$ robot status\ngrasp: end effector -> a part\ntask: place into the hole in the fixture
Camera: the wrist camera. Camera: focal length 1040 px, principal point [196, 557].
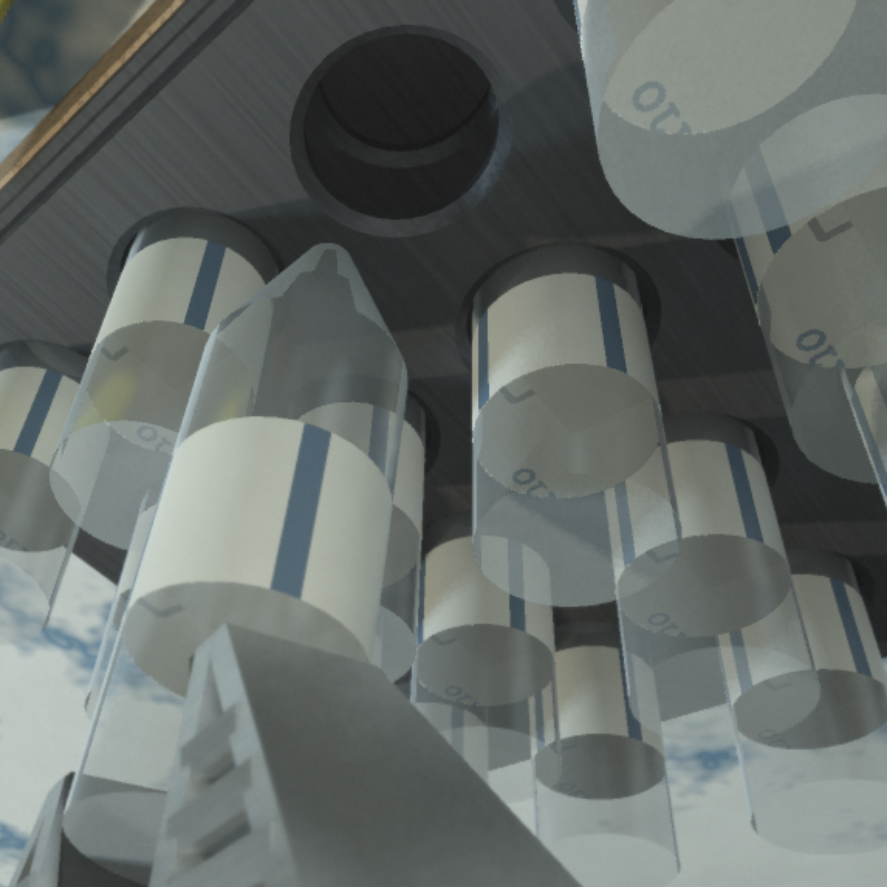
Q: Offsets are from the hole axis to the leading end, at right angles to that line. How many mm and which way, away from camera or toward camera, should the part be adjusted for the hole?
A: 8.5 mm toward the camera.

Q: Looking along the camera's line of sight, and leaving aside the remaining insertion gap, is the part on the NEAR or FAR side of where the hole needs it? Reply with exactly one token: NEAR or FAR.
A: FAR

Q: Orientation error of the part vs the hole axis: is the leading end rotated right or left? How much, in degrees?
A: Right, 2.4°

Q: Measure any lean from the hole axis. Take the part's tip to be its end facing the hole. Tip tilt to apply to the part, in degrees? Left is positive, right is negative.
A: +2.4°

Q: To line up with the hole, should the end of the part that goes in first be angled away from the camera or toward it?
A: away

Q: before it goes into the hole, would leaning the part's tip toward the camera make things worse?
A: yes

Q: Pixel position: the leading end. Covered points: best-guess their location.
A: [328, 262]

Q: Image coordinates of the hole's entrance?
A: [399, 139]

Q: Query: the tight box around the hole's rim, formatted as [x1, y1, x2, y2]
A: [302, 40, 499, 226]

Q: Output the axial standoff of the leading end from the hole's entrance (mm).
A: 18.4 mm

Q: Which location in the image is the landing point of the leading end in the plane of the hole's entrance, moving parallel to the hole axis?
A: [339, 191]
